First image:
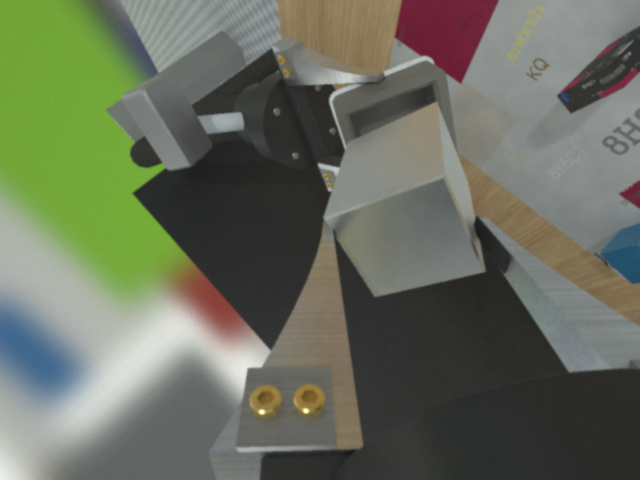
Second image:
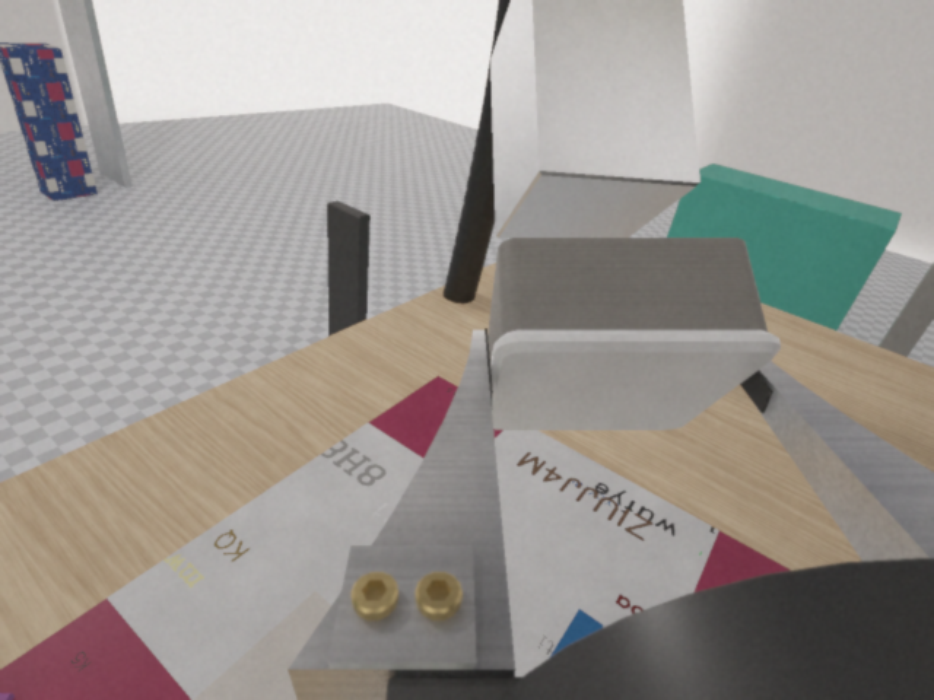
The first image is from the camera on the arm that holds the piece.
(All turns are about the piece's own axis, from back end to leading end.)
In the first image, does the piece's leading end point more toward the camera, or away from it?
away
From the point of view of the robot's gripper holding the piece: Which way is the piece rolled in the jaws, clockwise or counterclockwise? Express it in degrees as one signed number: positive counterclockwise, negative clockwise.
31
